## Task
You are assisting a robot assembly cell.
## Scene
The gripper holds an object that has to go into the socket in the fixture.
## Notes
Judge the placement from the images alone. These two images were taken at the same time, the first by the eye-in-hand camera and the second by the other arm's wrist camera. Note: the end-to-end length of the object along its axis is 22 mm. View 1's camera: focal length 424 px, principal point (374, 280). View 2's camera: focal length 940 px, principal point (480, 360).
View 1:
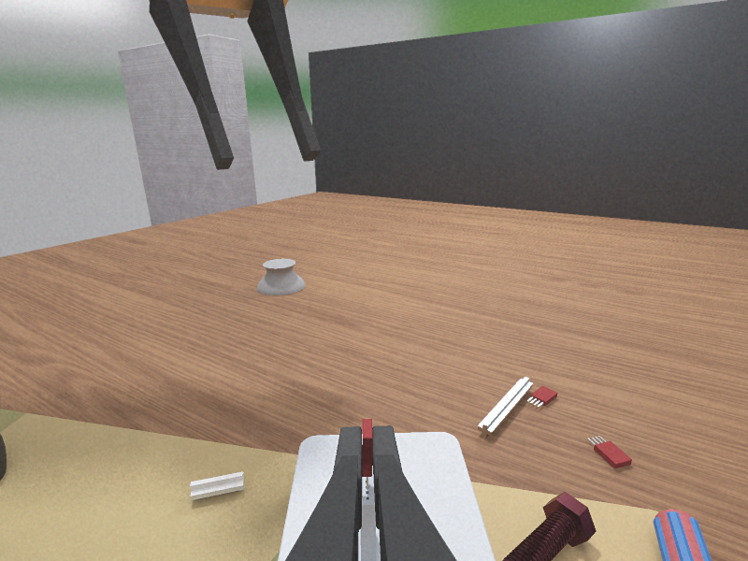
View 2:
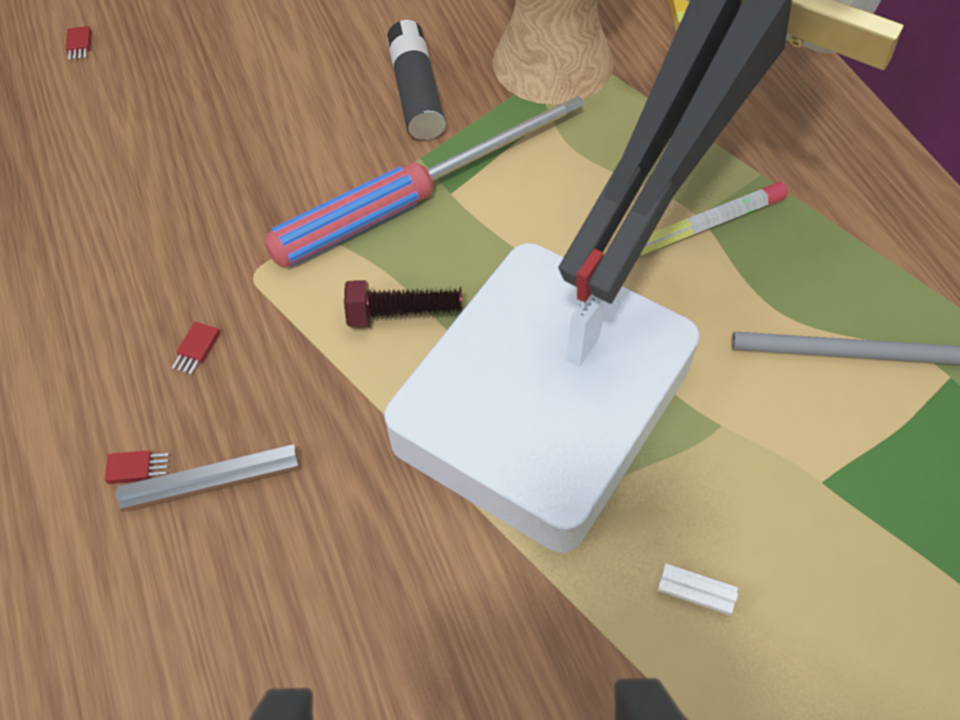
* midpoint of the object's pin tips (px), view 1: (367, 481)
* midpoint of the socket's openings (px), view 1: (367, 489)
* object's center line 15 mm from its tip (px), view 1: (367, 445)
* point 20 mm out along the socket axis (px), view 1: (366, 445)
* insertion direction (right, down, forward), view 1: [0.01, 0.94, 0.34]
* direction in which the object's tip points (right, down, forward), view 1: [0.00, 0.96, 0.27]
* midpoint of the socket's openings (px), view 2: (587, 306)
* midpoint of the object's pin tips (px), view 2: (588, 299)
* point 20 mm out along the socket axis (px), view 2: (592, 271)
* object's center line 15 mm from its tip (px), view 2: (589, 275)
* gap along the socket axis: 4 mm
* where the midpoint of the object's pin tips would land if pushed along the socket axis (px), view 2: (587, 306)
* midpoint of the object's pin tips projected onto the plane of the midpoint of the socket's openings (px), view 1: (367, 489)

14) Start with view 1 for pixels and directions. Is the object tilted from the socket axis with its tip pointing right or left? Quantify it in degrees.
left, 1.0°

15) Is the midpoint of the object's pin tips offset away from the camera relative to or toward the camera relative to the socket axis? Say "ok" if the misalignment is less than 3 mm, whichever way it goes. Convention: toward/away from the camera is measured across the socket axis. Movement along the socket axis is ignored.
ok

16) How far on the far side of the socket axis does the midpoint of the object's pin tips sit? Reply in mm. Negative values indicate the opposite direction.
0

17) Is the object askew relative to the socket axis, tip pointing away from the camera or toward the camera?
toward

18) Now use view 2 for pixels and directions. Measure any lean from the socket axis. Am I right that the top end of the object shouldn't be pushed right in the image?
No

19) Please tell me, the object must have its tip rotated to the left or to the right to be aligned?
To the left.
